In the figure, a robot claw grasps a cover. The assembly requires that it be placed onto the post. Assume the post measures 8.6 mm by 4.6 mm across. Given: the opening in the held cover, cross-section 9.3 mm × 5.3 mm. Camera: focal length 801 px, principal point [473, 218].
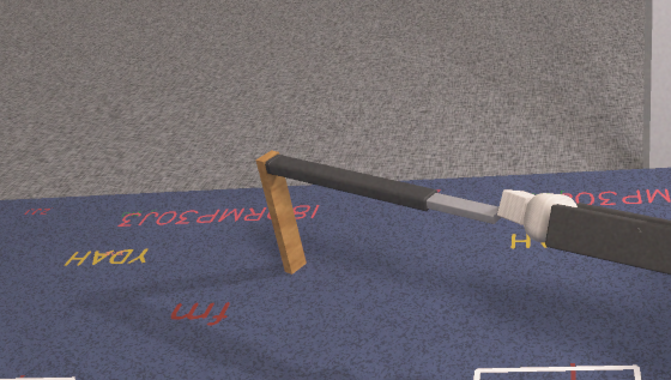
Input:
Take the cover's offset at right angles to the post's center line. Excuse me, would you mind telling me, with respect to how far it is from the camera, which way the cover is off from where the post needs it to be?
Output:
Too far from the camera
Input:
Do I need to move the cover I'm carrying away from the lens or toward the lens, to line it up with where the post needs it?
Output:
I need to move it toward the lens.
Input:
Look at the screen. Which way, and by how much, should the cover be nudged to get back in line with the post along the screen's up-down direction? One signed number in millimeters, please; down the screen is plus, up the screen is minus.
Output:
+7.0 mm
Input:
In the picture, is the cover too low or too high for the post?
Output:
It's too high in the picture.
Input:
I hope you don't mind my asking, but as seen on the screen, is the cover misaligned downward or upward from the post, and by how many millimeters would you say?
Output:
Upward, 7.0 mm
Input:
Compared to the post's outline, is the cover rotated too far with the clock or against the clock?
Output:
with
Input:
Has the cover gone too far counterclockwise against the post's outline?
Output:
No
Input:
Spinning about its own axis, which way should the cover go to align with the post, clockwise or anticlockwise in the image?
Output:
It should go anticlockwise.
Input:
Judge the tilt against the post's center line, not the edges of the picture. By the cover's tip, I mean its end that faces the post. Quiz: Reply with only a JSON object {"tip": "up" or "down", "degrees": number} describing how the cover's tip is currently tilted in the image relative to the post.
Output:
{"tip": "up", "degrees": 6.5}
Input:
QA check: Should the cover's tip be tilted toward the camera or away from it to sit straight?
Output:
The tip should be tilted 8.4° toward the camera.
